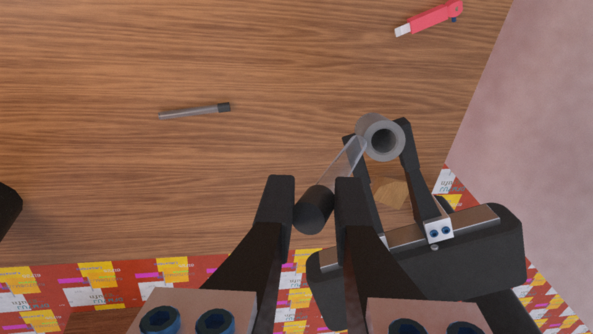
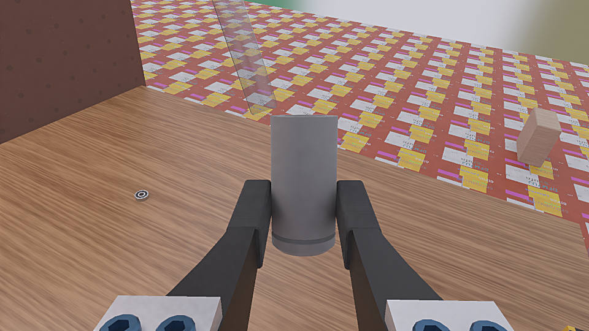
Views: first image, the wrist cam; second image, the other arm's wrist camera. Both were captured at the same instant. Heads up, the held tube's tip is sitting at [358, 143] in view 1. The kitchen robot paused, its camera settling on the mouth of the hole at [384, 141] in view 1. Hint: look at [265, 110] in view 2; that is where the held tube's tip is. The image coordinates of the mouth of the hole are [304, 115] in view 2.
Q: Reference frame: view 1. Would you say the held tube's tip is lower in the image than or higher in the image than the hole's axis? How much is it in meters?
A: Lower, 0.0011 m

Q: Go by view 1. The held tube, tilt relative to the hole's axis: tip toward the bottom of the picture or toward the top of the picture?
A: Up
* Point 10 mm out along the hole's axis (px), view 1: [387, 144]
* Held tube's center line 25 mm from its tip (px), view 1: [348, 157]
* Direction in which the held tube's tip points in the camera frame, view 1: [0.34, -0.33, 0.88]
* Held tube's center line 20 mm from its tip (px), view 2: [246, 55]
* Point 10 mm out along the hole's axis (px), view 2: [304, 86]
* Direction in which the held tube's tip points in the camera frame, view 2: [0.31, 0.94, 0.17]
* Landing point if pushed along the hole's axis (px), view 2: [265, 115]
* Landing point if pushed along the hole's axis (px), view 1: [357, 142]
